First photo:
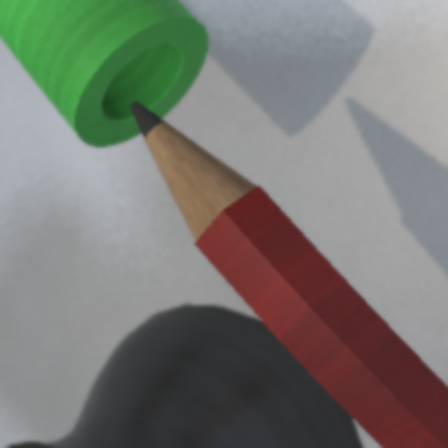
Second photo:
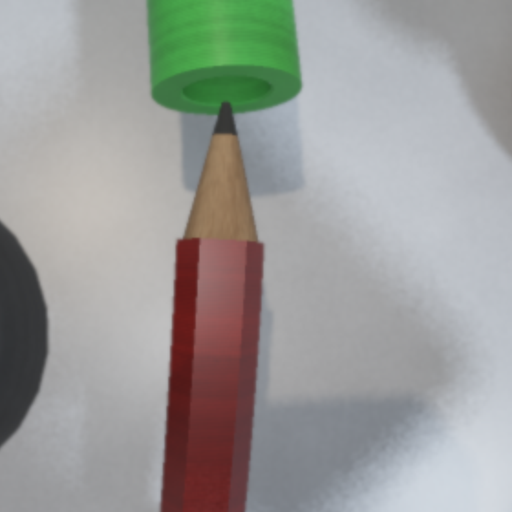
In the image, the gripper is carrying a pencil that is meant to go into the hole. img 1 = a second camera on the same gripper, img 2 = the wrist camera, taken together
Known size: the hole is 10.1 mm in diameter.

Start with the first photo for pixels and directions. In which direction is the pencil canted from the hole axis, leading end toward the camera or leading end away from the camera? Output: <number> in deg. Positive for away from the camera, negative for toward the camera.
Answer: -8
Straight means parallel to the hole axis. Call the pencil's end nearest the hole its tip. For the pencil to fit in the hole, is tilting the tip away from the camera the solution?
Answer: Yes
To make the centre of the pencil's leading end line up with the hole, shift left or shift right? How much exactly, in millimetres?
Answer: Right, 2.1 mm
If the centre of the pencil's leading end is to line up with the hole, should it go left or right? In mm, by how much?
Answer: Right, 2.1 mm
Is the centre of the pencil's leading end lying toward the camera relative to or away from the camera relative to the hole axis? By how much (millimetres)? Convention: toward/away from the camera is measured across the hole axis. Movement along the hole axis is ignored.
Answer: Toward, 2.8 mm
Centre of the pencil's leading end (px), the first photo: [133, 104]
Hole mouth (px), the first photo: [143, 84]
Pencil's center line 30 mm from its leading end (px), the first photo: [338, 337]
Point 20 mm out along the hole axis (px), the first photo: [270, 222]
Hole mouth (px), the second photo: [226, 92]
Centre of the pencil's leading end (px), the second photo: [226, 102]
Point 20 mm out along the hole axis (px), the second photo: [237, 268]
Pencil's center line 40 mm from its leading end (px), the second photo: [205, 471]
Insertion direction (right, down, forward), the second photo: [-0.03, -0.99, 0.11]
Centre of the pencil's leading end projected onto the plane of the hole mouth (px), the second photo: [224, 82]
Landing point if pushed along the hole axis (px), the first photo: [119, 88]
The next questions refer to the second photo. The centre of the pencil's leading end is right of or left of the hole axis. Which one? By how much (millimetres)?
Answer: Left, 0.2 mm
